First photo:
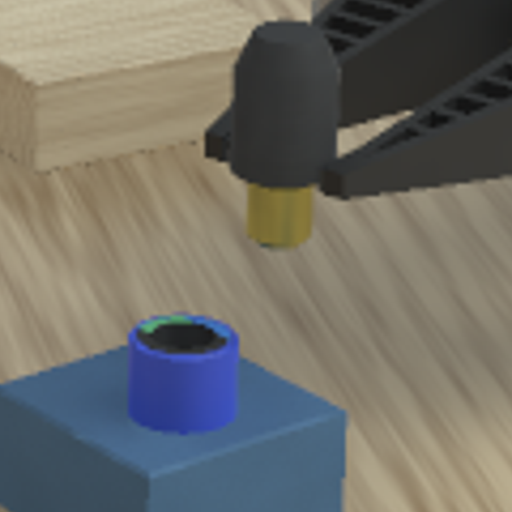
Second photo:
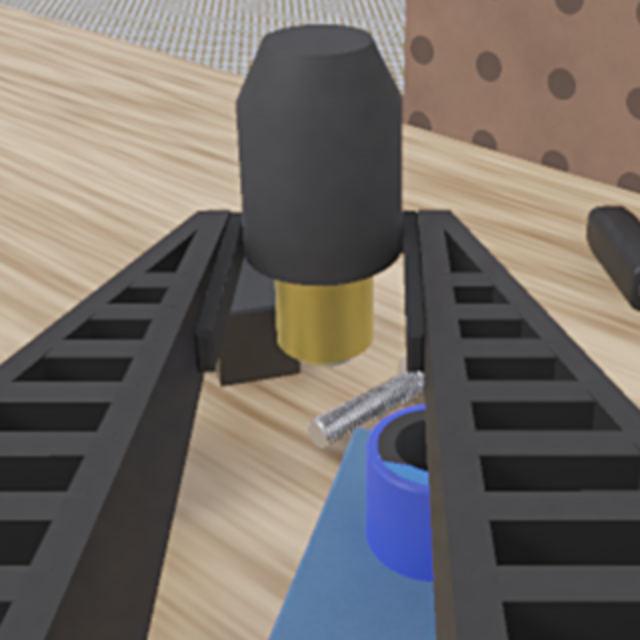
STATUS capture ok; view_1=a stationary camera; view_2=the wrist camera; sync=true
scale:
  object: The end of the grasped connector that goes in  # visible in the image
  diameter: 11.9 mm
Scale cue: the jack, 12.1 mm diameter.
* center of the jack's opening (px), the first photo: (183, 335)
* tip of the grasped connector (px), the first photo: (278, 241)
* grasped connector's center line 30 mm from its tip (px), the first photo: (286, 83)
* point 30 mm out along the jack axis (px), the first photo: (187, 181)
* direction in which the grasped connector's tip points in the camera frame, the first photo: [0.00, 0.92, 0.39]
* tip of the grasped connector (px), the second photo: (326, 348)
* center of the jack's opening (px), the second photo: (438, 445)
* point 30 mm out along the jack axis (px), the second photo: (446, 251)
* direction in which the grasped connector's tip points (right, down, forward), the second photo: [0.00, 0.92, 0.40]
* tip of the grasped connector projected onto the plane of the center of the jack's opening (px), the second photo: (327, 480)
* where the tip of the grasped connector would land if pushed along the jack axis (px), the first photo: (274, 344)
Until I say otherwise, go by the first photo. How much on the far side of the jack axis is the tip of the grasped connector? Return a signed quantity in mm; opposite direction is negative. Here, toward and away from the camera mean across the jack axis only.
-3
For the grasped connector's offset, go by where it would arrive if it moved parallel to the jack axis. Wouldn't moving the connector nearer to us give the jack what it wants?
No
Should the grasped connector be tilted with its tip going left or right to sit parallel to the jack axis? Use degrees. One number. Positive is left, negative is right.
-1
